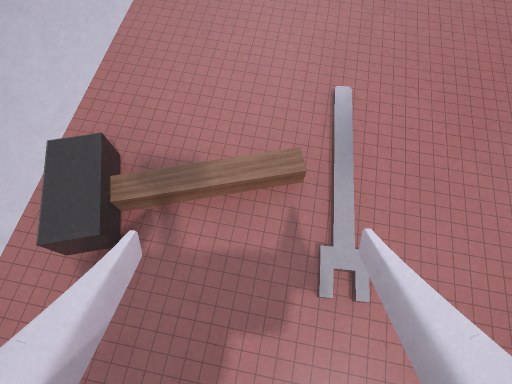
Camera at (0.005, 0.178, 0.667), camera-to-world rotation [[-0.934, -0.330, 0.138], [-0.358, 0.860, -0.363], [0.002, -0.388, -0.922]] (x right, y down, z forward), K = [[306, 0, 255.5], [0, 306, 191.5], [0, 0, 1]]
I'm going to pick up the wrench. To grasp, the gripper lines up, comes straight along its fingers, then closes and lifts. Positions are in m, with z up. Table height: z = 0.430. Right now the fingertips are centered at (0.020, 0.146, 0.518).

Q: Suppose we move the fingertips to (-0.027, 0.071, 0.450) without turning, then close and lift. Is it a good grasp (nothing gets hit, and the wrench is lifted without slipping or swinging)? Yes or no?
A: No

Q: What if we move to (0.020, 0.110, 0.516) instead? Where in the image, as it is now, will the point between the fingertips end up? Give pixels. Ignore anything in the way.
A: (274, 182)

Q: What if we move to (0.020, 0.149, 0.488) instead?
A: (249, 259)

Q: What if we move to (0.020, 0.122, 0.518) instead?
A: (267, 199)

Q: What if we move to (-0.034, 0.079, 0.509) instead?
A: (380, 172)
